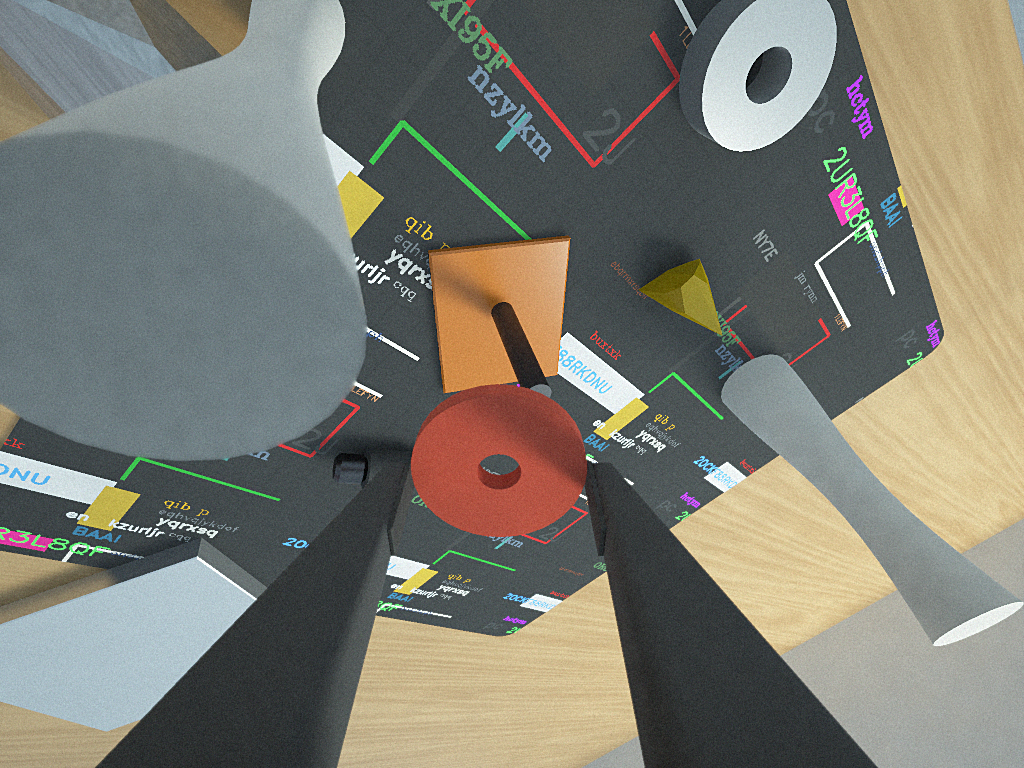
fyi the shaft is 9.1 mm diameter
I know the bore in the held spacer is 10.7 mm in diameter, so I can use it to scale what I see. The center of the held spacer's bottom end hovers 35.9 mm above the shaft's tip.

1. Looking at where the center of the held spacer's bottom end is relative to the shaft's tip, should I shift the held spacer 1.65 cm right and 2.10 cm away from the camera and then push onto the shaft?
Not yet. Swing the held spacer's rear end 10° right and 17° away from the camera, pivoting on its leading end. Then make that move, and push it straight on.
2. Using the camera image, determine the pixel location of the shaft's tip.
(538, 394)
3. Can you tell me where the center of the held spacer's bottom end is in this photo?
(499, 457)
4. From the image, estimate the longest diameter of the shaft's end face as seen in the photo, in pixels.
28 px
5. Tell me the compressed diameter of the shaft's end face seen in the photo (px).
19 px
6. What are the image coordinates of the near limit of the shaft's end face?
(535, 385)
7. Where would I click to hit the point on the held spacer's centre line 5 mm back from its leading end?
(499, 470)
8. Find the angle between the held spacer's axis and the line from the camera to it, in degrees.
37°
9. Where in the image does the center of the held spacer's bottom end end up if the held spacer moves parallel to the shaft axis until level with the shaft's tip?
(472, 368)
